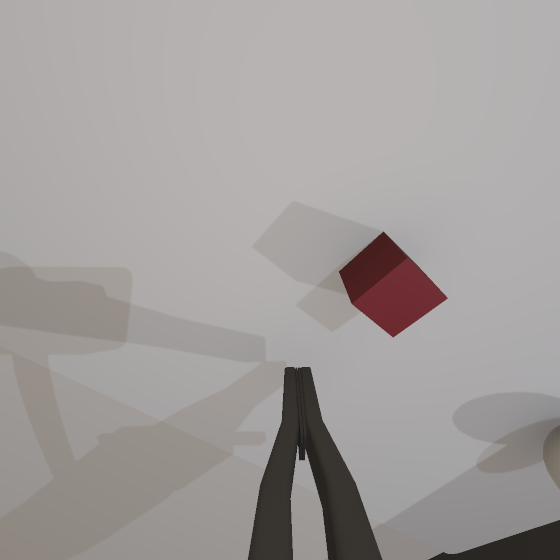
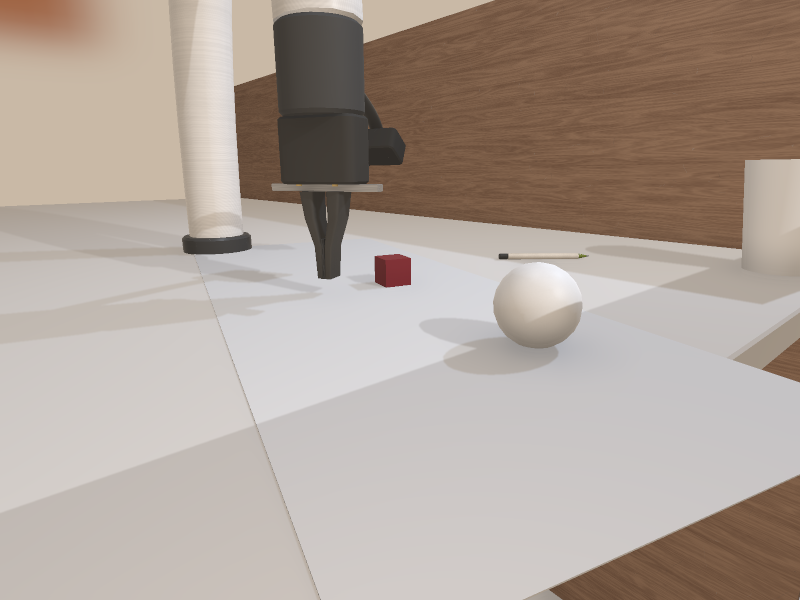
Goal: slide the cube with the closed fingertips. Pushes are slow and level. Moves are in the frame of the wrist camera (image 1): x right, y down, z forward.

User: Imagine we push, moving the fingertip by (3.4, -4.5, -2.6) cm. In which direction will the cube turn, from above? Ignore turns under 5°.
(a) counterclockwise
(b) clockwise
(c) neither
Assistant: c

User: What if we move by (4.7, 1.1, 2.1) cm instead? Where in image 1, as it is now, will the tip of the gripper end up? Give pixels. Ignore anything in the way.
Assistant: (375, 386)

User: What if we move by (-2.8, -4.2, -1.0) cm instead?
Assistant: (240, 298)

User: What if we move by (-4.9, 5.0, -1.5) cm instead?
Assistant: (192, 498)
